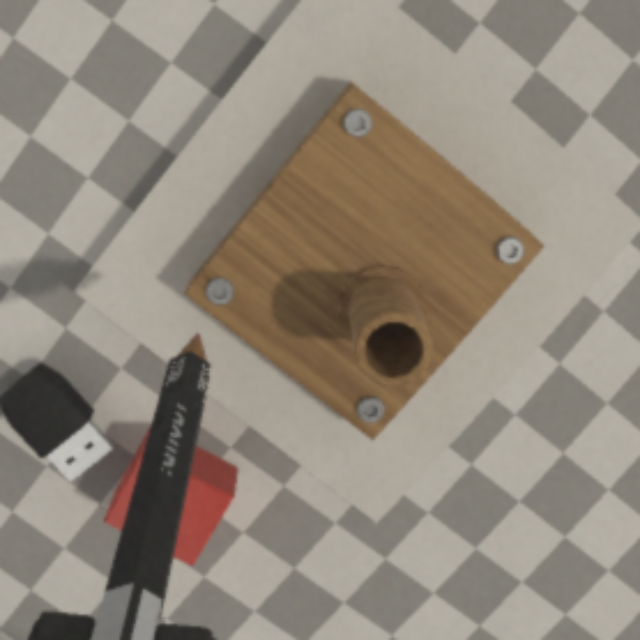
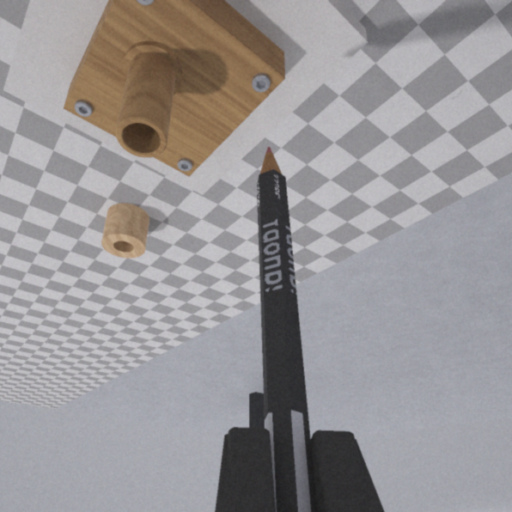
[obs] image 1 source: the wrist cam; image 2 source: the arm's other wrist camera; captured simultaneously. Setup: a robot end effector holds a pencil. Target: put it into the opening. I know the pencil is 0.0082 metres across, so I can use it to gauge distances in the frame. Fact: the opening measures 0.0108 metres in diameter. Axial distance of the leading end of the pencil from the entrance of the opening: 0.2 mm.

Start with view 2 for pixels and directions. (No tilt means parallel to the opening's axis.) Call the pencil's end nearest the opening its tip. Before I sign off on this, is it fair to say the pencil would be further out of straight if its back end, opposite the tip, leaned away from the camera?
No

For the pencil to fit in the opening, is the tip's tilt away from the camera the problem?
Yes

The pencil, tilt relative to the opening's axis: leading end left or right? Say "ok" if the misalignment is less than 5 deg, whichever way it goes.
ok

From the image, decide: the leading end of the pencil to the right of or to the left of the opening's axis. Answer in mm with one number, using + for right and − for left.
36.4

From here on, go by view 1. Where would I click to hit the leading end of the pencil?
[197, 335]

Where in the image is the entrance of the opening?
[393, 350]

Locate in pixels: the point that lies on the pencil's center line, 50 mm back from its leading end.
[162, 481]

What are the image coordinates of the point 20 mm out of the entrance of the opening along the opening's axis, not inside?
[403, 385]

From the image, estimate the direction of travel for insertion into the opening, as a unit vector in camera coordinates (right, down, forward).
[0.12, -0.30, 0.95]

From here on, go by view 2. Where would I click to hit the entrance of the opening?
[141, 139]

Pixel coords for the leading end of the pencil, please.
[268, 147]

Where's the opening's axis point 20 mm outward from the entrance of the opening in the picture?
[132, 194]

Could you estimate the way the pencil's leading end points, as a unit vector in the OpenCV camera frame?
[0.02, -0.83, 0.56]

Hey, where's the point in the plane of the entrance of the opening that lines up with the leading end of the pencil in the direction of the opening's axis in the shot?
[268, 147]

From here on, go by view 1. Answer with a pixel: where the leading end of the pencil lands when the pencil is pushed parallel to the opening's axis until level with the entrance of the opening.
[198, 334]
